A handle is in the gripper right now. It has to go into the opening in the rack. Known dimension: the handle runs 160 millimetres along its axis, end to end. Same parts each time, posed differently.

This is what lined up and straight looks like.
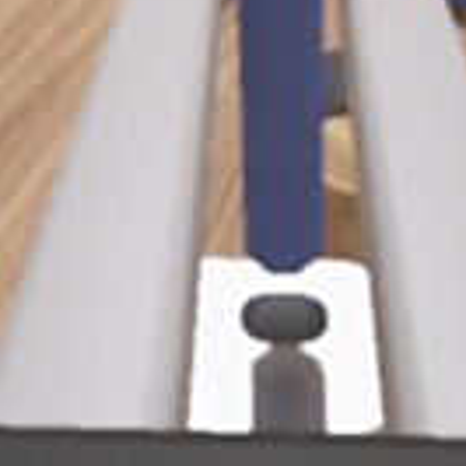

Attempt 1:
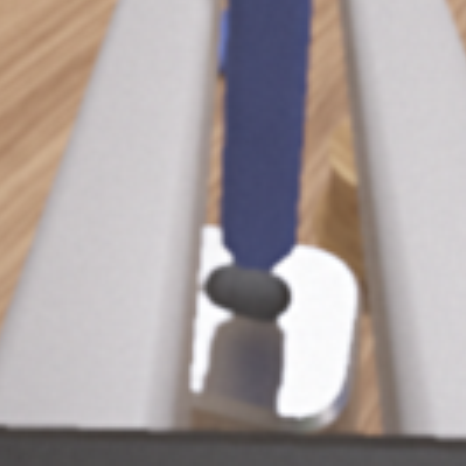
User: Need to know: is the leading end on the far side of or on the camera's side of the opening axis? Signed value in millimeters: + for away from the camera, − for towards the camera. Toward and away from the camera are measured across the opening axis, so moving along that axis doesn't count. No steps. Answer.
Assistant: -1.1

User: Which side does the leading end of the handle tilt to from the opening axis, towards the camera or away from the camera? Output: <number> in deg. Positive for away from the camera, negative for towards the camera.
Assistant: 1
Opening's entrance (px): (248, 290)
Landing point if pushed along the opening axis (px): (257, 296)
